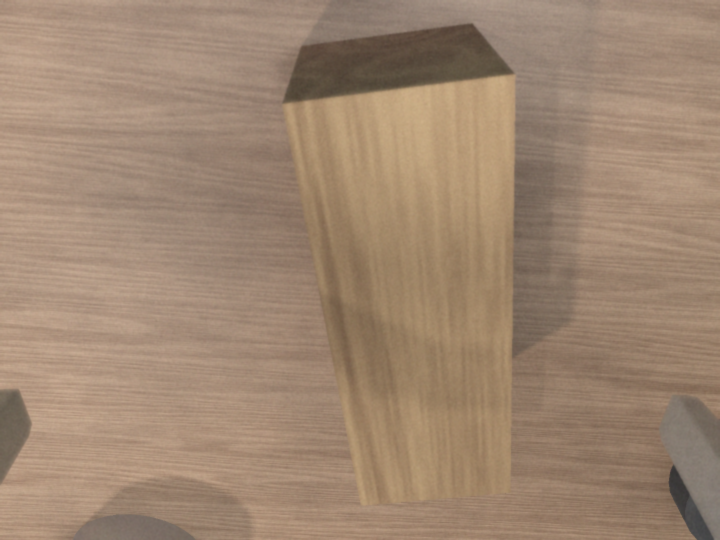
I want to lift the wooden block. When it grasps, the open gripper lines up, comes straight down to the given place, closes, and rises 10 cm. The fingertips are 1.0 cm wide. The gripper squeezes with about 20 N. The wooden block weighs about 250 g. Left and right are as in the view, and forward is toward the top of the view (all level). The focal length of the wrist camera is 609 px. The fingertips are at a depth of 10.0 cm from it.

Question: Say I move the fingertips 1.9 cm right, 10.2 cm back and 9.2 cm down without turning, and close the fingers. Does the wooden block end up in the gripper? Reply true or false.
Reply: true

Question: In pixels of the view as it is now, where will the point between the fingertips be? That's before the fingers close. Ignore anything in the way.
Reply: [401, 427]

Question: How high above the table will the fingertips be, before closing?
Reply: 2.8 cm
